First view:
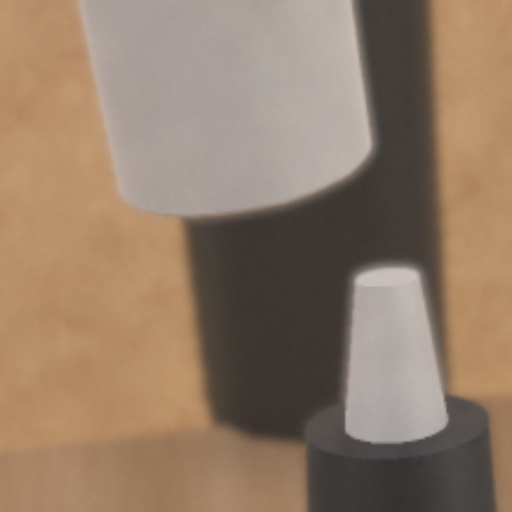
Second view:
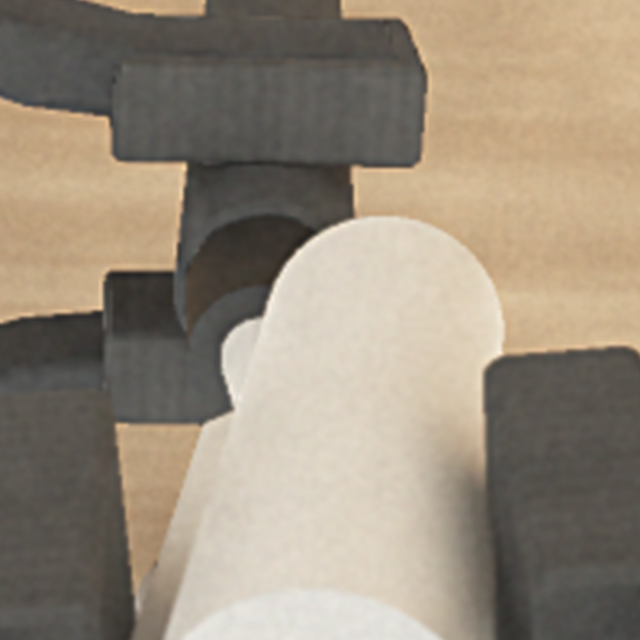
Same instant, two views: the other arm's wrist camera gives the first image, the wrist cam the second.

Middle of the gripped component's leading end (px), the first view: [245, 171]
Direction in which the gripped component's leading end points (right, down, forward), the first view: [0.19, 0.82, 0.54]
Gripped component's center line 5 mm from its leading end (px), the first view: [227, 72]
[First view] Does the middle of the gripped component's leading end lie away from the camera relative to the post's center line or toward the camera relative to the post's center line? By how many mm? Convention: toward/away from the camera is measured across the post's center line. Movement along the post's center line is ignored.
Away, 6.6 mm
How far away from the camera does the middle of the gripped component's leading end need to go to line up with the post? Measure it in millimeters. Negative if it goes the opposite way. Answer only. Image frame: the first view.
-6.6
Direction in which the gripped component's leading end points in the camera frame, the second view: [0.19, -0.33, 0.92]
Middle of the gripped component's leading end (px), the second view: [383, 329]
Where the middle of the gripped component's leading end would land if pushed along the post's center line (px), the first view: [253, 252]
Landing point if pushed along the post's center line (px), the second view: [381, 302]
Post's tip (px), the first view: [387, 277]
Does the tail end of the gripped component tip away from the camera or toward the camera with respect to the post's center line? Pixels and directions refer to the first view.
Toward
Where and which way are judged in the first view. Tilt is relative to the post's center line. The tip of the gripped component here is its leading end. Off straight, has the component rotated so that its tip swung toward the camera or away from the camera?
Away from the camera
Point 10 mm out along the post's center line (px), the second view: [261, 479]
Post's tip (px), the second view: [262, 407]
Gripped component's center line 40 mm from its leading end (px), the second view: [338, 607]
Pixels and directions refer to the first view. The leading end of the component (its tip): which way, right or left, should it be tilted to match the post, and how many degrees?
Left, 5°
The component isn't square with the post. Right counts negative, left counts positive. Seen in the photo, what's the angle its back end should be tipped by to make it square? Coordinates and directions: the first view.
-5°
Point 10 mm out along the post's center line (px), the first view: [373, 64]
